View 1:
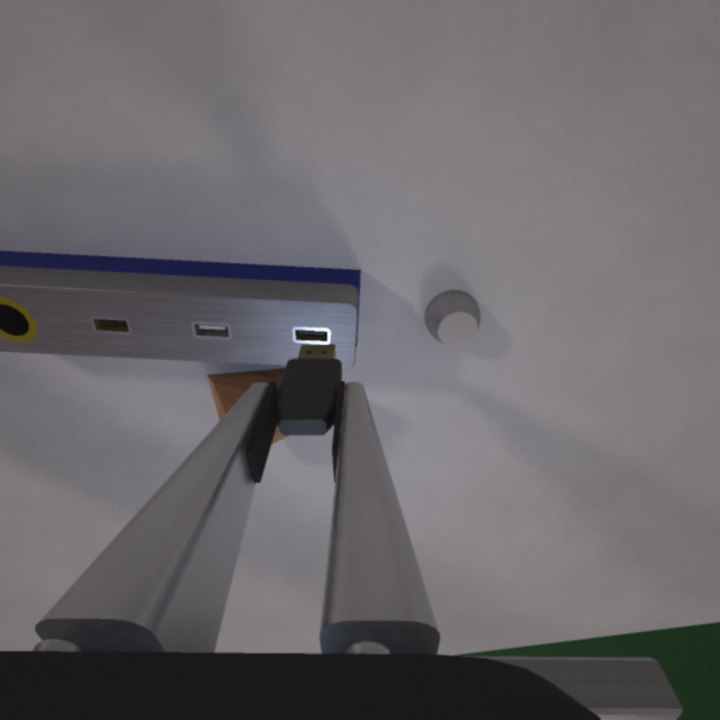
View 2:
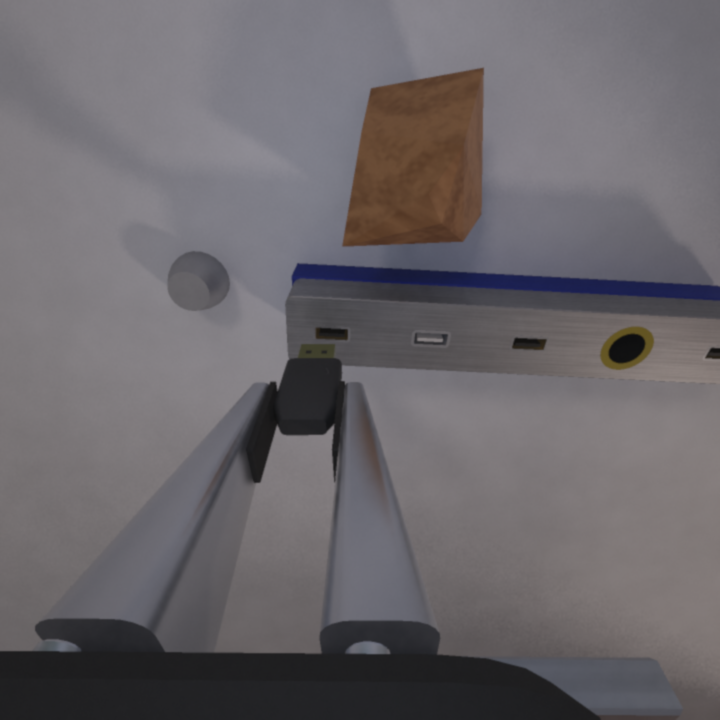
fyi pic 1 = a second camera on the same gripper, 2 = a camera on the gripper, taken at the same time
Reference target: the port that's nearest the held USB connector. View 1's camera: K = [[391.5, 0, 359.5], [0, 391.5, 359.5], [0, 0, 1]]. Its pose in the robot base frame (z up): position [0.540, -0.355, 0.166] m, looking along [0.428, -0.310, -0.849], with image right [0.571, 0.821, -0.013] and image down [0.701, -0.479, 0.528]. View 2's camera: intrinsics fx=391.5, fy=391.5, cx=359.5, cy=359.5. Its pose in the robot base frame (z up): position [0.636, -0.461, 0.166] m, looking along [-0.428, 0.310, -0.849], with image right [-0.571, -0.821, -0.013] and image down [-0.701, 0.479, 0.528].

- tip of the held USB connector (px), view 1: (318, 349)
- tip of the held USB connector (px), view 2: (318, 349)
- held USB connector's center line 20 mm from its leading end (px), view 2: (312, 381)
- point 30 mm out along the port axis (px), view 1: (300, 381)
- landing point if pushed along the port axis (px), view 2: (321, 334)

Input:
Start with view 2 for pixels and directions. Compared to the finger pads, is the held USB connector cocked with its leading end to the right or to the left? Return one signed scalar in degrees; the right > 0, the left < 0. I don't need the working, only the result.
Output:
0
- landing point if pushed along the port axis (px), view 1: (321, 334)

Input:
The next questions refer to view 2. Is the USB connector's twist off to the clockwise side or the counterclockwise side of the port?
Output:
counterclockwise

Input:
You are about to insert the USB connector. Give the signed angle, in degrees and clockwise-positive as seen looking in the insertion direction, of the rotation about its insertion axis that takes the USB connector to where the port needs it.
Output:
+4°
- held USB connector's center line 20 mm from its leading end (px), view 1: (312, 382)

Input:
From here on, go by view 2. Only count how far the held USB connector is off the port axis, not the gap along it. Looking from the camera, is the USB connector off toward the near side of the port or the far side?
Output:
Far side

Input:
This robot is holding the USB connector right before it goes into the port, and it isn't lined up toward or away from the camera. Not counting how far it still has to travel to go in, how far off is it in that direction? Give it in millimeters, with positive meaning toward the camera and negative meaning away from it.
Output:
-1.1 mm
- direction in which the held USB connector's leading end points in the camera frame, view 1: [0.01, -0.53, 0.85]
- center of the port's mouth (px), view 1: (311, 335)
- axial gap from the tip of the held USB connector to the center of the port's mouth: 10.9 mm
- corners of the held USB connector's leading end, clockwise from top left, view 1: (301, 344), (335, 343), (335, 354), (302, 355)
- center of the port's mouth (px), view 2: (331, 333)
